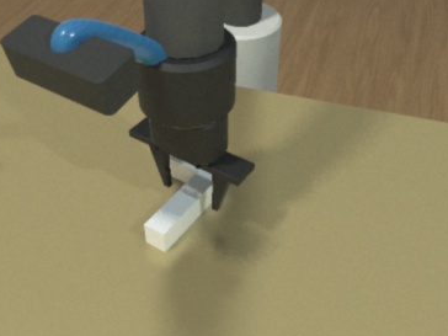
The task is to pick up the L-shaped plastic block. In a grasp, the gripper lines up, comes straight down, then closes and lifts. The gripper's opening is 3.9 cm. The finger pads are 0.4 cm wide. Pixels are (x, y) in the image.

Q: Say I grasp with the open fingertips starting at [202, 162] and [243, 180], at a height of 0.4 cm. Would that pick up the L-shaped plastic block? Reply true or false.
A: false
